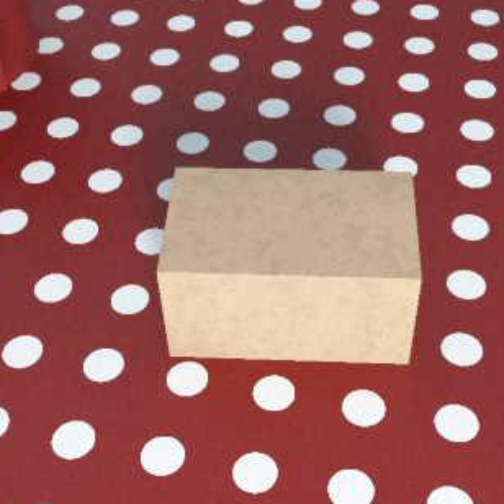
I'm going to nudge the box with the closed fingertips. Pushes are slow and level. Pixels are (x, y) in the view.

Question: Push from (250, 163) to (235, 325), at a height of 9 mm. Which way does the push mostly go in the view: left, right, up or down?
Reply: down

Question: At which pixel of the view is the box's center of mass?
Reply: (290, 264)

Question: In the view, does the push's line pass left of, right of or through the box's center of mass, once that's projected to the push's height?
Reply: Left of it

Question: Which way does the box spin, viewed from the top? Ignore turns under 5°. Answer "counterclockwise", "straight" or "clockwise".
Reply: counterclockwise
